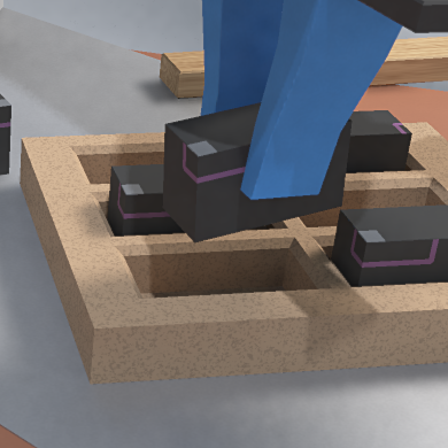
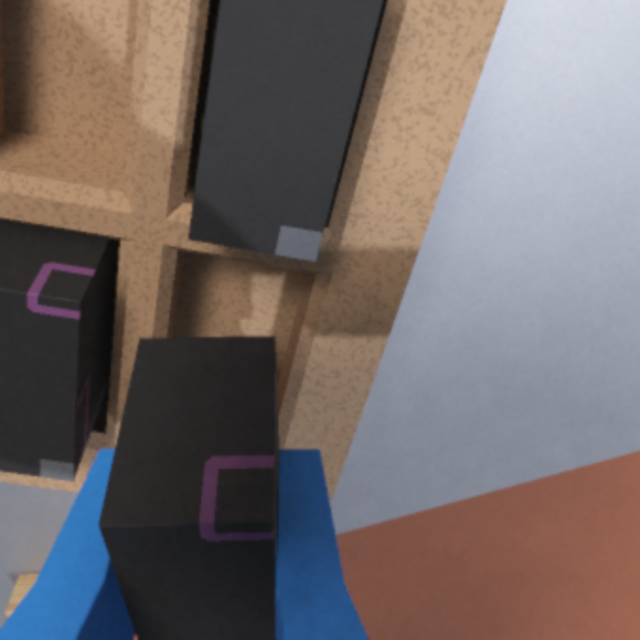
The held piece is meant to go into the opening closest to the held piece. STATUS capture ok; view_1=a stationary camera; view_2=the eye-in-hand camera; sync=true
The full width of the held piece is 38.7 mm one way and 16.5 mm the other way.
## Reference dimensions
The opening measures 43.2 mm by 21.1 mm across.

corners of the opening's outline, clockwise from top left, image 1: (124,249), (289,241), (320,284), (144,293)
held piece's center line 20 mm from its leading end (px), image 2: (206,583)
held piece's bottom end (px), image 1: (251,207)
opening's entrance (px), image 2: (226,373)
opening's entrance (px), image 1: (220,266)
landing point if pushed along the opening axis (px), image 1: (243,265)
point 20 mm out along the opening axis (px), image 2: (209,481)
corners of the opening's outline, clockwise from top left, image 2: (175,258), (316,281), (267,466), (150,450)
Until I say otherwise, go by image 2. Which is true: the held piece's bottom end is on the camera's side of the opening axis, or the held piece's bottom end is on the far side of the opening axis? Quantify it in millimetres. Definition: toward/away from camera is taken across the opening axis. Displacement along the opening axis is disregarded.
camera's side, 6 mm
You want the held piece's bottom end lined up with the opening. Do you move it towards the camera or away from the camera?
away
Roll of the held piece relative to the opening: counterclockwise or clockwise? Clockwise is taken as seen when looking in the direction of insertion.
counterclockwise
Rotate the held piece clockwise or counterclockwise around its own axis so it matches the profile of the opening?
clockwise
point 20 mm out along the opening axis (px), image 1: (229,194)
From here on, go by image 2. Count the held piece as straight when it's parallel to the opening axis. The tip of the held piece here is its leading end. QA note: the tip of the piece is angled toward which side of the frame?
Left
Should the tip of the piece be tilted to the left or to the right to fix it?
The tip should be tilted to the right.
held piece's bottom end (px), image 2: (219,430)
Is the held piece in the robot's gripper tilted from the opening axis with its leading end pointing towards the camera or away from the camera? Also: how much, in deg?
towards, 5 deg
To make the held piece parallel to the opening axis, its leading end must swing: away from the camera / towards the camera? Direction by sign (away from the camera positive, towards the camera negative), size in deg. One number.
+5
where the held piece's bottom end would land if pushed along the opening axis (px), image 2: (231,347)
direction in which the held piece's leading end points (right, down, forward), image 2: [-0.02, -0.59, 0.81]
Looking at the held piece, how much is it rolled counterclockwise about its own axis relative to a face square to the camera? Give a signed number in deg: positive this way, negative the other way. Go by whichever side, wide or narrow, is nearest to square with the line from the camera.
+7
